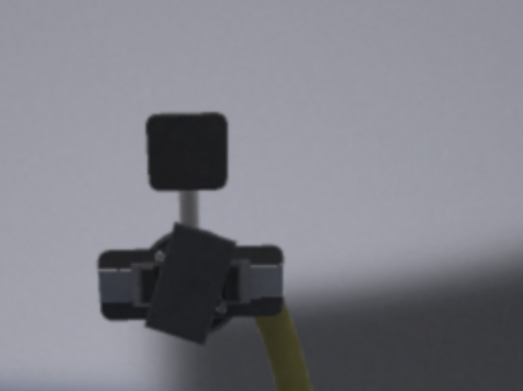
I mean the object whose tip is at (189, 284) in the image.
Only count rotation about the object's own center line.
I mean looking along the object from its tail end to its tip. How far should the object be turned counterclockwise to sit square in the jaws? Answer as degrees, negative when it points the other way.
-19
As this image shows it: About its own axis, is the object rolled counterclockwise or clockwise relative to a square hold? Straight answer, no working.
Clockwise
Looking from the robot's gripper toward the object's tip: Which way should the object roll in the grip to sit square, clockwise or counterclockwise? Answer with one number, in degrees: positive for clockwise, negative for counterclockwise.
+19
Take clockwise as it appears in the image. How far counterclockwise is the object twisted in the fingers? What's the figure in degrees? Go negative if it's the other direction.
-19
